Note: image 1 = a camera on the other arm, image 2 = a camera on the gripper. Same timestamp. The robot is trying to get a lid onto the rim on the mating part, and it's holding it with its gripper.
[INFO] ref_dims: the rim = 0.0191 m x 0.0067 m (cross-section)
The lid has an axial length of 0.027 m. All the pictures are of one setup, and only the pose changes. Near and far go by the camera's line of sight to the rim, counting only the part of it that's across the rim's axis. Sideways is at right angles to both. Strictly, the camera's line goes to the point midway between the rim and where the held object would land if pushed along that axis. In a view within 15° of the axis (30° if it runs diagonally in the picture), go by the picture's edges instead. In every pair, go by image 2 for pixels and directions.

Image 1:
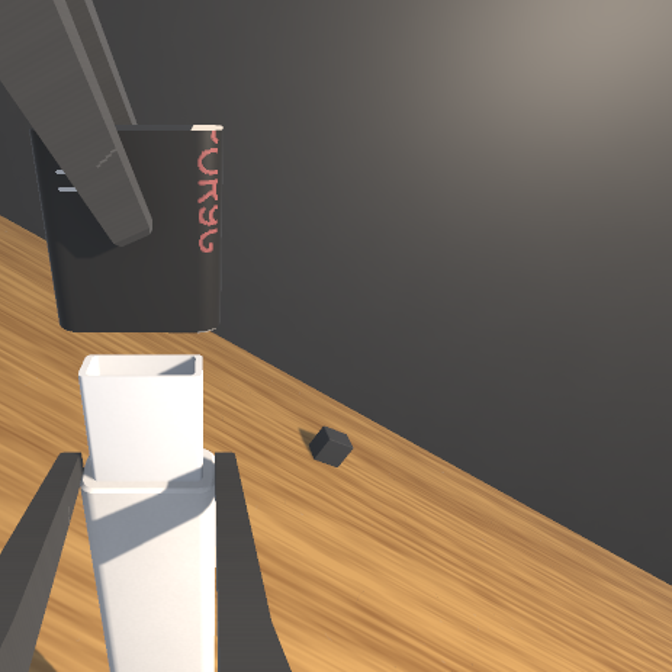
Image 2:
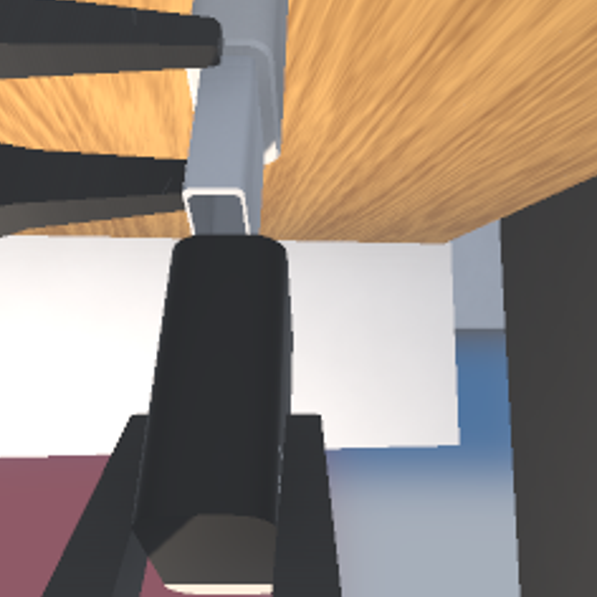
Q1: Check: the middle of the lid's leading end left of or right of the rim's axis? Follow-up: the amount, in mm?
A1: Right, 2 mm

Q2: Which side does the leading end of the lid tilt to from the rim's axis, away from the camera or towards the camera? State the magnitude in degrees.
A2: 0 deg

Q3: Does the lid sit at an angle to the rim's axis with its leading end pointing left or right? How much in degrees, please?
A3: 0 deg

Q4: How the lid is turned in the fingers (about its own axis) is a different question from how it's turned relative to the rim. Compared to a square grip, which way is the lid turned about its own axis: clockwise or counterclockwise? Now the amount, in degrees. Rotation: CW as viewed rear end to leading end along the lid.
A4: 0 deg

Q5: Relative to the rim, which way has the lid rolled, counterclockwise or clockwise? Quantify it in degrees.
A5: 0 deg

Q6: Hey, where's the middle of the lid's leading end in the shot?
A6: [237, 296]

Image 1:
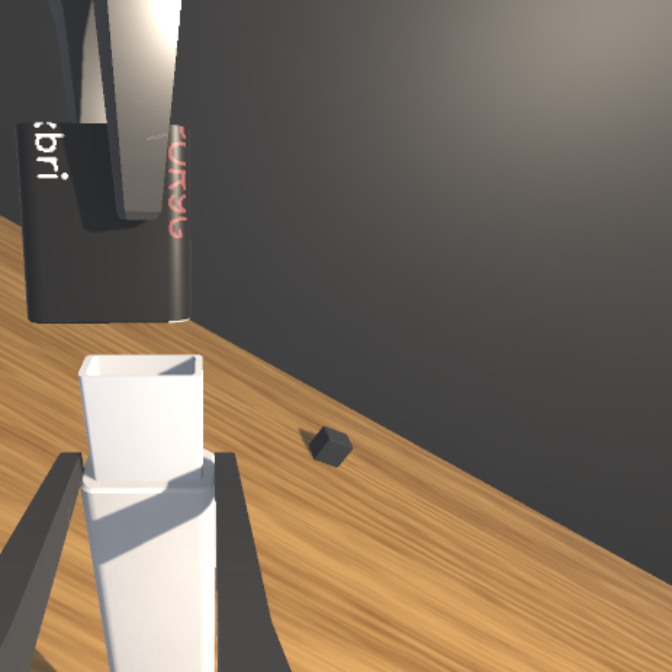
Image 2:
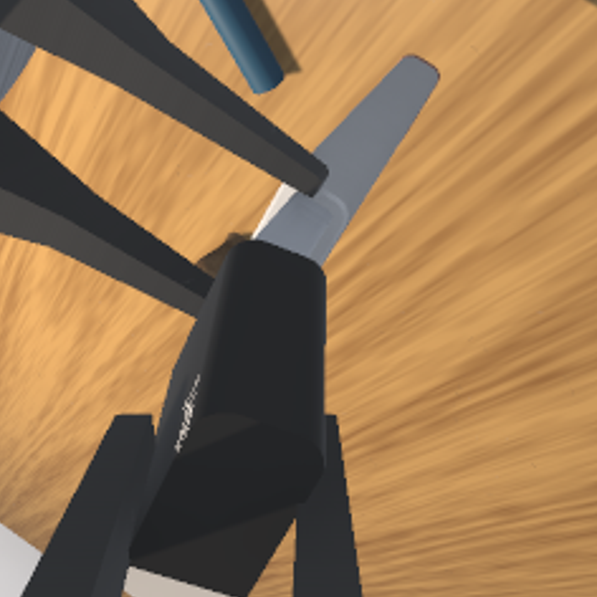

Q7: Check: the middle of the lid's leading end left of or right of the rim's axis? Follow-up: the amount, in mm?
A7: Right, 2 mm

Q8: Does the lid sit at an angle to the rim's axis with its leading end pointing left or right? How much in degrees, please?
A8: Left, 16 deg

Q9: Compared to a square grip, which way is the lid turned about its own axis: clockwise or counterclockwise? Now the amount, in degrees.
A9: Clockwise, 24 deg

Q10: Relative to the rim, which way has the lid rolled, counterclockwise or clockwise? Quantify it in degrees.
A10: Counterclockwise, 3 deg

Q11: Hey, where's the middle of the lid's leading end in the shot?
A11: [246, 329]

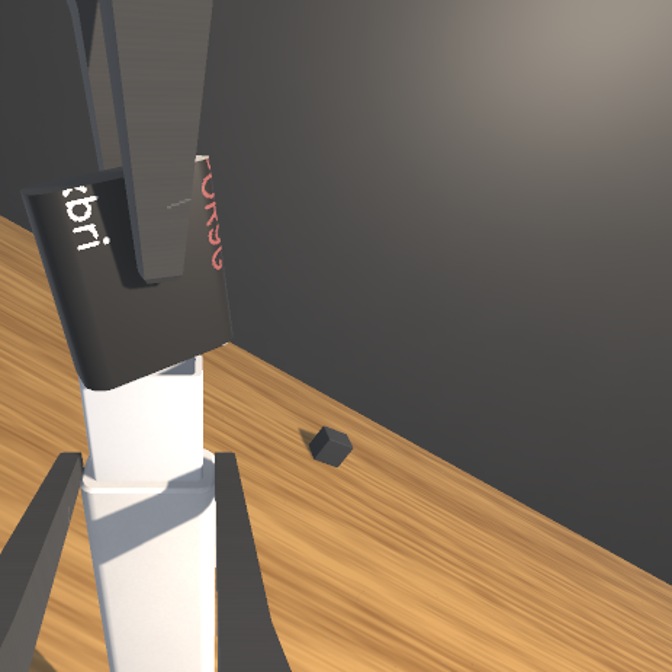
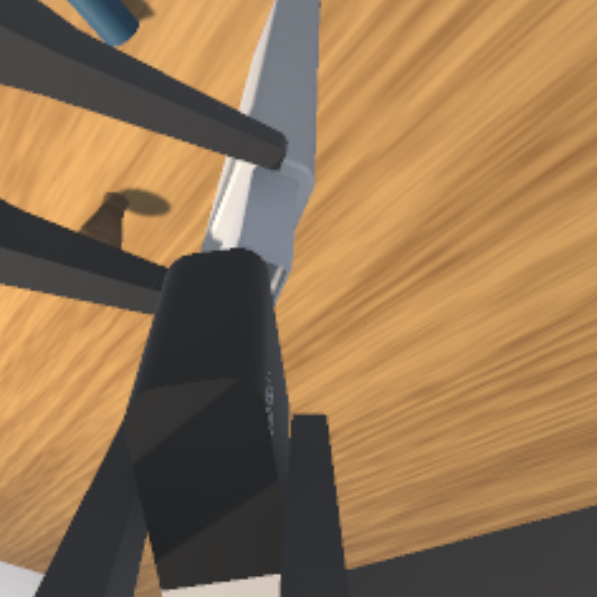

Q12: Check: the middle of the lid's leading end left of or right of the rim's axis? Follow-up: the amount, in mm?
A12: Left, 1 mm

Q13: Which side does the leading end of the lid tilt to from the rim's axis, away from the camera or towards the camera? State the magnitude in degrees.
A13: Away, 8 deg

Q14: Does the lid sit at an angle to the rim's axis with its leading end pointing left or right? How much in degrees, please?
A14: Left, 2 deg

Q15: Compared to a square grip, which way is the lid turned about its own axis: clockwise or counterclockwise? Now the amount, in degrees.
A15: Counterclockwise, 7 deg

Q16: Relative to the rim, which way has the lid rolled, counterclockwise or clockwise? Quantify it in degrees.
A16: Counterclockwise, 29 deg

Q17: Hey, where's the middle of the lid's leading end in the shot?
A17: [229, 344]

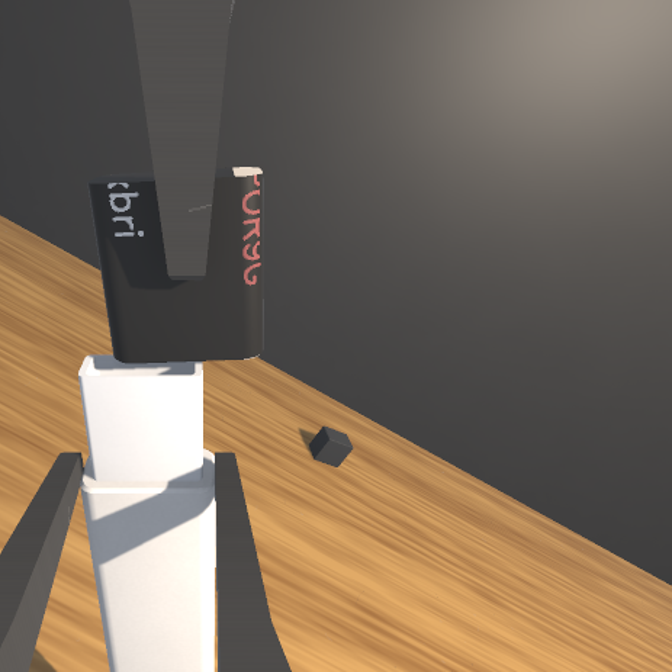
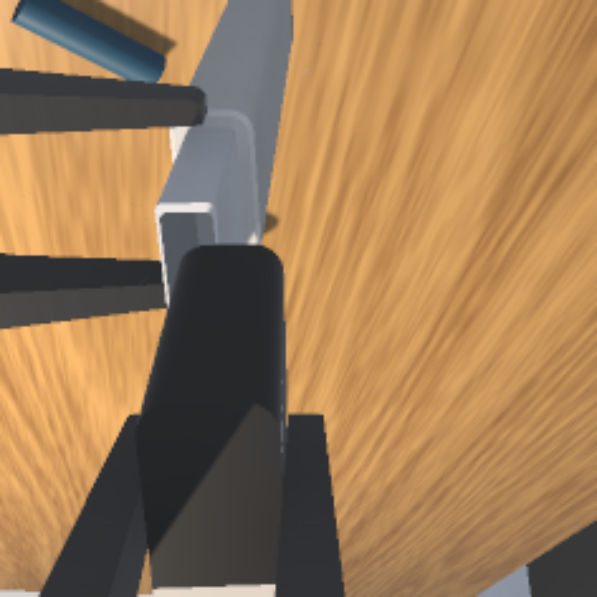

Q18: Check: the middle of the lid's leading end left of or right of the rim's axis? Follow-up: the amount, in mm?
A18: Right, 6 mm

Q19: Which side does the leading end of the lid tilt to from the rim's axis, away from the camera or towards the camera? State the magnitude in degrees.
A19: Away, 4 deg

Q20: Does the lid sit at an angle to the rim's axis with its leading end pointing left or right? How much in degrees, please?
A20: Left, 2 deg

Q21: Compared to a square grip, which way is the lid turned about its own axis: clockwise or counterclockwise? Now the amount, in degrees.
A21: 0 deg

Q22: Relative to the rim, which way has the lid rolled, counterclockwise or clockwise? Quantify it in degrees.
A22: Clockwise, 1 deg

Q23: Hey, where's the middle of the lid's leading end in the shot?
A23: [234, 335]
